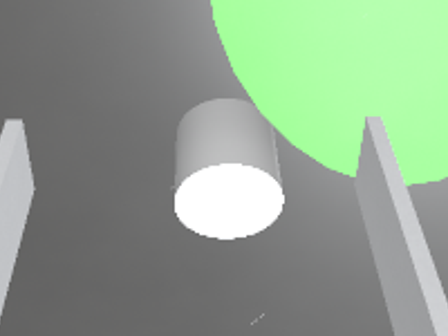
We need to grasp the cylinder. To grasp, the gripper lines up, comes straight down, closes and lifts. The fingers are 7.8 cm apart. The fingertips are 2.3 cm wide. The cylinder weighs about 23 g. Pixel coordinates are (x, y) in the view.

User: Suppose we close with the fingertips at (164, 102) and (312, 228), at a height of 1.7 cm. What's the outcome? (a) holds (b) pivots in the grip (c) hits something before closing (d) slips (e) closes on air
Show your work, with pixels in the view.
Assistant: Way in: clear.
The fingers overlap it by 1.1 cm from their tips.
Width at the pads: 3.3 cm
Once gripped, the pads press on it head-on.
Weight: about 23 g
Center of mass: (226, 166), 0.5 cm horizontally from the middle of where it's gripped
The pads can hold that.
Answer: a
